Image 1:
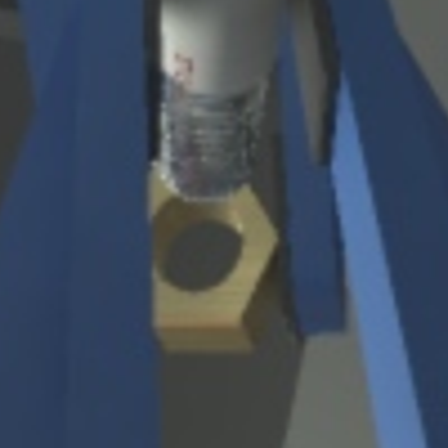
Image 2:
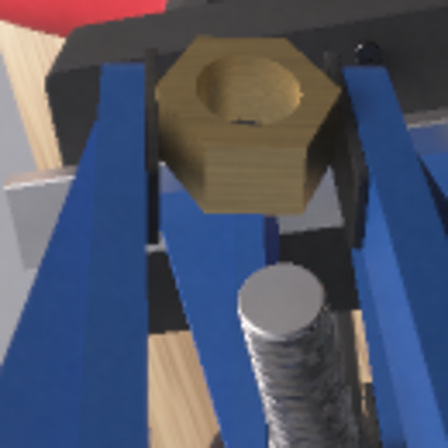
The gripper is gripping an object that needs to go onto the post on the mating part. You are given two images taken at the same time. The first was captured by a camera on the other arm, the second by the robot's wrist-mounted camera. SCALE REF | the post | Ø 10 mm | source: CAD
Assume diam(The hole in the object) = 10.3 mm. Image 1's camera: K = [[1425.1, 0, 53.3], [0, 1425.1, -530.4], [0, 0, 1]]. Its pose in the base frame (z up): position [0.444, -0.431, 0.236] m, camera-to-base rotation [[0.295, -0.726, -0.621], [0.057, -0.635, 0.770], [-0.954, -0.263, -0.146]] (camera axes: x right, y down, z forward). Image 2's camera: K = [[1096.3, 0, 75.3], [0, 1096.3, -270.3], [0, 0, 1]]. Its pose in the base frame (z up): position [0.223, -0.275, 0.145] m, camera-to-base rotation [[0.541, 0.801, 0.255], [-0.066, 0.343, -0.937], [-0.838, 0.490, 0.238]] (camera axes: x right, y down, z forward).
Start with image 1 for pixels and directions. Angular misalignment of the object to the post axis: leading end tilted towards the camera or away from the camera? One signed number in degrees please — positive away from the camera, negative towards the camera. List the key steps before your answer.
Leading end at (194, 239)
10 mm back along its center line: (211, 274)
If it were straight, that would be at (190, 278)
The difference has a component of 6.2 px away from the camera
At about 9.62 px/mm, that's 6.2 / 9.62 = 0.6 mm
Its rear end leans asin(0.6 / 10) = 3° that way, so its leading end points towards the camera
So: -3
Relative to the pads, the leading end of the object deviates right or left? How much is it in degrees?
0 degrees
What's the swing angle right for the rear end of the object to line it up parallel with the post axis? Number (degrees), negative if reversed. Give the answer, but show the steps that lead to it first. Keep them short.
Leading end at (194, 239)
10 mm back along its center line: (211, 274)
If it were straight, that would be at (190, 278)
The difference has a component of 20.7 px right
At about 9.22 px/mm, that's 20.7 / 9.22 = 2.2 mm
Its rear end leans asin(2.2 / 10) = 13° that way, so its leading end points left
So: -13
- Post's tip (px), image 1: (203, 153)
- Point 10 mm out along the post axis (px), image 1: (198, 199)
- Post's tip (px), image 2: (280, 297)
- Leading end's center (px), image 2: (244, 155)
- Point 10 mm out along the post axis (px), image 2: (262, 226)
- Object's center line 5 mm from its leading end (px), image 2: (246, 116)
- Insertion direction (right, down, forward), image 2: [0.25, 0.91, 0.32]
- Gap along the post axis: 19.5 mm
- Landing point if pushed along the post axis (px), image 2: (281, 298)
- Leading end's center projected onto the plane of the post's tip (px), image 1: (203, 153)
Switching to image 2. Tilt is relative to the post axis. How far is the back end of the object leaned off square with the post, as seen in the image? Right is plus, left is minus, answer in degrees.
13°
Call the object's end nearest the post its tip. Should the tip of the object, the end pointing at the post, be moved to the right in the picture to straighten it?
Yes
